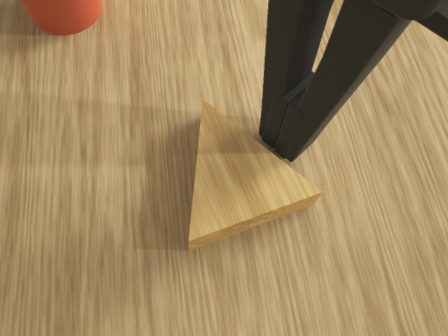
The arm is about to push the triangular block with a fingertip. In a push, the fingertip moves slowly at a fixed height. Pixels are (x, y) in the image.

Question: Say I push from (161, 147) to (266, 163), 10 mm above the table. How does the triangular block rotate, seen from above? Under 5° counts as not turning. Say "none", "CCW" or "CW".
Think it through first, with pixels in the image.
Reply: In the image, it goes mostly right.
The center of mass is at (235, 180).
The push's line passes above the center of mass.
Pushing right, above the center of mass, turns it clockwise.
Answer: CW
